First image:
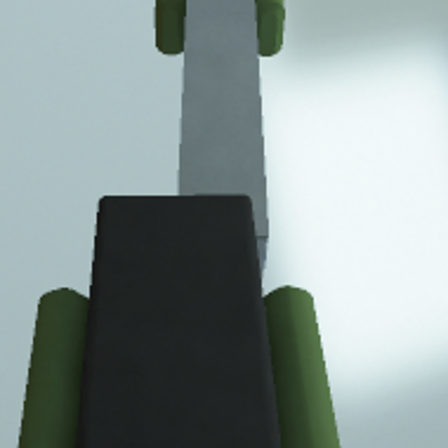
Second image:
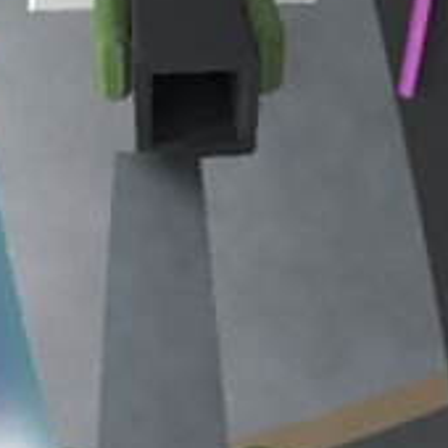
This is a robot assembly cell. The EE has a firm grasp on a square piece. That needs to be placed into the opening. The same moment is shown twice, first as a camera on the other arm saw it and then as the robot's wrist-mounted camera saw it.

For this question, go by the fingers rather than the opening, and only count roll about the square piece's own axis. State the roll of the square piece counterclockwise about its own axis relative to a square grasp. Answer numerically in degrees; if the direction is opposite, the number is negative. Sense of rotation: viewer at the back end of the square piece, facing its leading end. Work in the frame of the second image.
0
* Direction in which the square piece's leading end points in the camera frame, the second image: [-0.04, -0.37, 0.93]
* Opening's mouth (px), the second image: (197, 110)
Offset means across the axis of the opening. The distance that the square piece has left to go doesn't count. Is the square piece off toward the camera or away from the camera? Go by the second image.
away from the camera
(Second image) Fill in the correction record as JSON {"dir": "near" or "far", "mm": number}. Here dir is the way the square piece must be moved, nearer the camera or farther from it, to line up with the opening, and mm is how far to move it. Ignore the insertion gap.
{"dir": "near", "mm": 7}
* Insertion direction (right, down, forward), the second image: [-0.09, -0.50, 0.86]
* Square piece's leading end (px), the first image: (221, 262)
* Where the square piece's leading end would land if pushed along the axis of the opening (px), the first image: (223, 292)
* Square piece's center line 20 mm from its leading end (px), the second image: (159, 292)
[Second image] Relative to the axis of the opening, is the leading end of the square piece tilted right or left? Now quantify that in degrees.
2 degrees right
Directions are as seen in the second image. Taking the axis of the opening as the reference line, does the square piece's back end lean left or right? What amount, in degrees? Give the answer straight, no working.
2 degrees left
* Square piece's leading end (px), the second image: (157, 185)
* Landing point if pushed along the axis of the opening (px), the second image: (155, 161)
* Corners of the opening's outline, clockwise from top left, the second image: (152, 75), (244, 72), (239, 143), (153, 146)
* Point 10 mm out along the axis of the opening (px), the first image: (174, 182)
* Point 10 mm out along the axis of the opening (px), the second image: (205, 165)
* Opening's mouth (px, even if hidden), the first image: (175, 246)
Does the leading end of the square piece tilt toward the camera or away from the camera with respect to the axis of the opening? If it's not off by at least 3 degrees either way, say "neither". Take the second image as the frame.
Away
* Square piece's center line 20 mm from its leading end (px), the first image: (220, 133)
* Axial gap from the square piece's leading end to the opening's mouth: 5 mm
